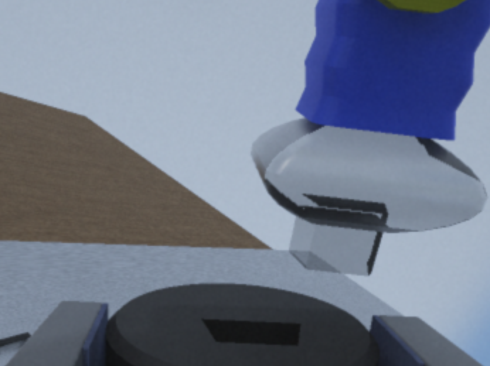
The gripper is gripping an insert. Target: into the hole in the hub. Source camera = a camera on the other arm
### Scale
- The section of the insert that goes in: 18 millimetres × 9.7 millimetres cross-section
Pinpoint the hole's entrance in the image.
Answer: (253, 332)

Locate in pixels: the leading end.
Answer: (332, 265)

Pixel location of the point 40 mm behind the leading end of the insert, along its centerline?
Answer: (385, 58)

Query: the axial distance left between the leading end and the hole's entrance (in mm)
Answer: 10.4 mm

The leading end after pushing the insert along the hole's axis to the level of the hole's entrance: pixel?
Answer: (325, 310)

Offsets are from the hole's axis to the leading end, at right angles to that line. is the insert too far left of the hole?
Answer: no

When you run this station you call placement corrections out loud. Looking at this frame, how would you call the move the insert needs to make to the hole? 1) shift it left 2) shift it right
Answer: 1

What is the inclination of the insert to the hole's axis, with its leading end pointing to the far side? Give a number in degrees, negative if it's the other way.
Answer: 4

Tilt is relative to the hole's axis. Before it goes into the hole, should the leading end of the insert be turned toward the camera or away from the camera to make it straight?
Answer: toward

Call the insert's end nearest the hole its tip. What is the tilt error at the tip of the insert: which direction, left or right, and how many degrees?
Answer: Left, 5°

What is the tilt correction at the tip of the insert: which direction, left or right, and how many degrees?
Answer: Right, 5°

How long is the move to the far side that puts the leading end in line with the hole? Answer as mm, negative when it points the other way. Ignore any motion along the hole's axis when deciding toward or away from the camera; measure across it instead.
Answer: -17.9
